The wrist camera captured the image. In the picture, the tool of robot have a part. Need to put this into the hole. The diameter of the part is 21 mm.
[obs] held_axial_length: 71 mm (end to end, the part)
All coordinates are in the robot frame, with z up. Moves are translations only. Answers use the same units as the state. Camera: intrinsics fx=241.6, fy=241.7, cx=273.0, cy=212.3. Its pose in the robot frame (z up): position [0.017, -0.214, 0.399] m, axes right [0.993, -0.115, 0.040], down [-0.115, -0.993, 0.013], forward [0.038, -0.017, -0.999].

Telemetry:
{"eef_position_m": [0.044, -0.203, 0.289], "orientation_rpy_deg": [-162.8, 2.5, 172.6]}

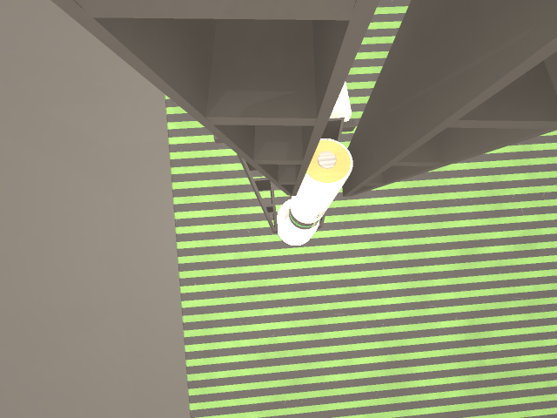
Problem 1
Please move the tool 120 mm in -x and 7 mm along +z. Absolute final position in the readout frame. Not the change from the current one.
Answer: [-0.076, -0.203, 0.296]

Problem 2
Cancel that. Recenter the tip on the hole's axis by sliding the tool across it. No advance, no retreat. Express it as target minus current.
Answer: [-0.001, 0.004, -0.001]
